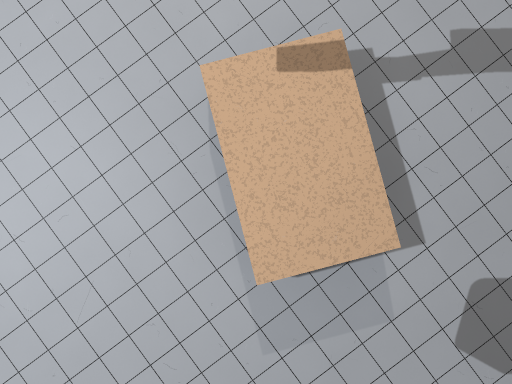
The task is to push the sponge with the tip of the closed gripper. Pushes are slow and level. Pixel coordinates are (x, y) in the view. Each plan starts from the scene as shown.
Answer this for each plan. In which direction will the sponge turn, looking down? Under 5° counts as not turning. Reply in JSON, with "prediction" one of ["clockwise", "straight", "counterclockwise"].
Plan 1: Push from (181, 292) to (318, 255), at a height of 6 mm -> {"prediction": "counterclockwise"}
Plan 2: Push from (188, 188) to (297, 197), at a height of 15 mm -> {"prediction": "counterclockwise"}
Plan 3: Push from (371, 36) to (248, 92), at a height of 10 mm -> {"prediction": "counterclockwise"}
